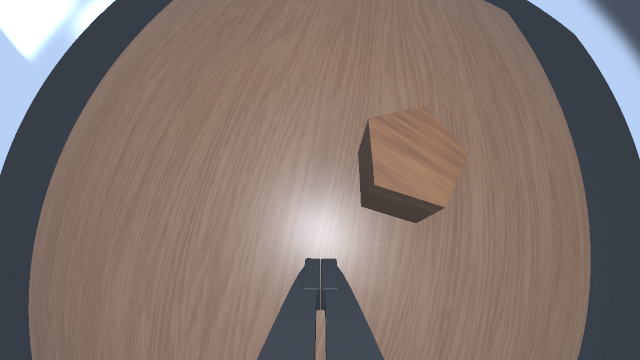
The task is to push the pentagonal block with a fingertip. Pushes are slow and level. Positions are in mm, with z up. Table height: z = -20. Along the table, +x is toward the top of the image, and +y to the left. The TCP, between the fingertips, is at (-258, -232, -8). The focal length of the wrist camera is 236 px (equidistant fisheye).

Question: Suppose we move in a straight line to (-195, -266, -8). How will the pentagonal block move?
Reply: It slides, and turns clockwise by about 30° (seen from above).

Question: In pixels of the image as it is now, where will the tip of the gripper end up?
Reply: (371, 168)

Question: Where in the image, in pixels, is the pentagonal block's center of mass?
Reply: (407, 166)

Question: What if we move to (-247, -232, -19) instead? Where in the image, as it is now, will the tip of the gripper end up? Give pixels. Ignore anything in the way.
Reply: (320, 251)
